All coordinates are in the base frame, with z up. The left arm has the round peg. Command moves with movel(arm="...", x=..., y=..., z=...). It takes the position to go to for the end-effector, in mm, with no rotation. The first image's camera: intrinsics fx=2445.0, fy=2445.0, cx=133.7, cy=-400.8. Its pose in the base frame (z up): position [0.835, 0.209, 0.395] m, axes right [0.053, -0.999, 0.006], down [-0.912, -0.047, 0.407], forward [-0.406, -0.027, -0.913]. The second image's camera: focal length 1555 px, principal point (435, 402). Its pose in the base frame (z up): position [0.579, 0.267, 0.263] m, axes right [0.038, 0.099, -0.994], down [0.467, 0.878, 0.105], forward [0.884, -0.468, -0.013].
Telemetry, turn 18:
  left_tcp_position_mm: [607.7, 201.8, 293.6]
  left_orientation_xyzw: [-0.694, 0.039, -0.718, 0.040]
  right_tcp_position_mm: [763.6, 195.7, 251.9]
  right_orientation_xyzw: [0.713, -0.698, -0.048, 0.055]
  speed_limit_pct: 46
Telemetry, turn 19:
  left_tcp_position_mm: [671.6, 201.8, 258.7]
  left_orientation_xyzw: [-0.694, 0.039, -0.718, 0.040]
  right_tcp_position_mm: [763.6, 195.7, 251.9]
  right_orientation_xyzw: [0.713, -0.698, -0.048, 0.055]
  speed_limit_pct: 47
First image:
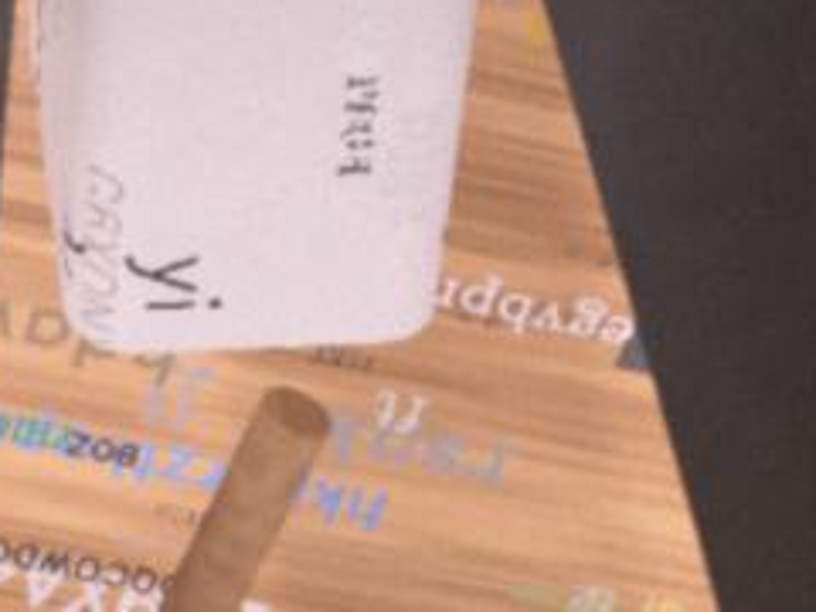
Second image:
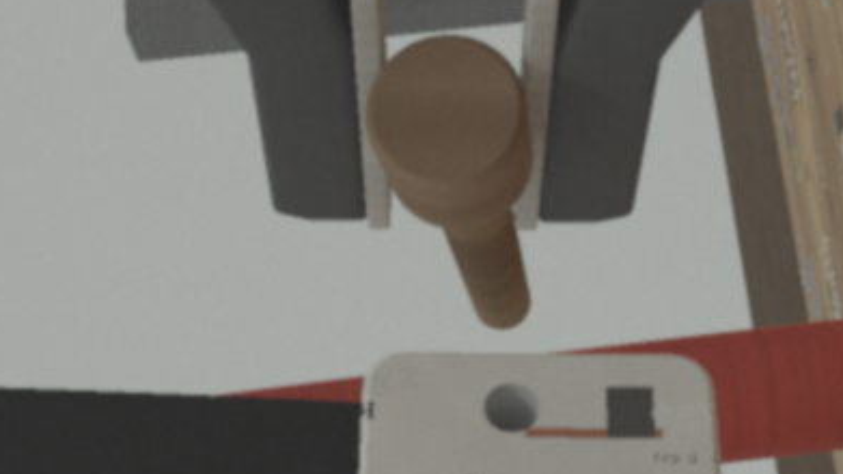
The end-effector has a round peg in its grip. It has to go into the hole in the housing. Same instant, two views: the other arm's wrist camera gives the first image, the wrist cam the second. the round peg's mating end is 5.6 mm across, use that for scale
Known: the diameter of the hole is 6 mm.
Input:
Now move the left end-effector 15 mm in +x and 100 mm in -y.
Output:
movel(arm="left", x=686.6, y=101.8, z=258.7)
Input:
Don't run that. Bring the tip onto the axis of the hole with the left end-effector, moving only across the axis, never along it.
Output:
movel(arm="left", x=671.7, y=203.3, z=257.2)
